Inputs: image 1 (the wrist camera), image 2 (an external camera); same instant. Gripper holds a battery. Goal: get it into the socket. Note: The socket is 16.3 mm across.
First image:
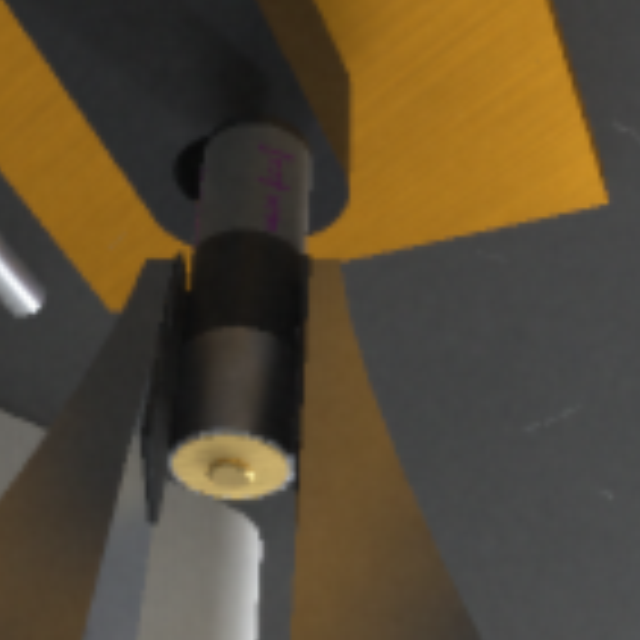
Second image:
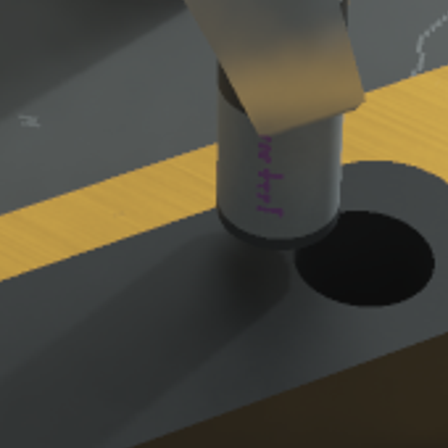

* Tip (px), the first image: x=258, y=150
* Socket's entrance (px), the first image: x=230, y=174
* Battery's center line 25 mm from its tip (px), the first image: x=245, y=294
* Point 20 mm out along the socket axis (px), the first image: x=221, y=284
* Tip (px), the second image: x=277, y=210
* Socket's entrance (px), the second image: x=363, y=258
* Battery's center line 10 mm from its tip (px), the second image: x=279, y=148
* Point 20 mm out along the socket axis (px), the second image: x=372, y=131
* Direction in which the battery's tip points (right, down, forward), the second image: [0.11, 0.79, 0.61]
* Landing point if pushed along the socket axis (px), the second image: x=276, y=237
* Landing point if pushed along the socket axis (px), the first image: x=260, y=127
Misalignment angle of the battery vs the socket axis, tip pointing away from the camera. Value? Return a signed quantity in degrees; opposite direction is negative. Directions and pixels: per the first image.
1
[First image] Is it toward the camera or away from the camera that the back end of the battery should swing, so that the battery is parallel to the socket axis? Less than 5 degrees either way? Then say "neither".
neither
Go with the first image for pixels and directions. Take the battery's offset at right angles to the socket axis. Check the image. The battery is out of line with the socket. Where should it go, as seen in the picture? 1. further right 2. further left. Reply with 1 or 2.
2
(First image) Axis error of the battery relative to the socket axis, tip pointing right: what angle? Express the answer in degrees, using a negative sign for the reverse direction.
1
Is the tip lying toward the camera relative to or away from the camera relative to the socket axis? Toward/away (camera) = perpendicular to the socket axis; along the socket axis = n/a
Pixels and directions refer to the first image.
Toward
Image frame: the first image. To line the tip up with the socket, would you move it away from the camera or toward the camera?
Away
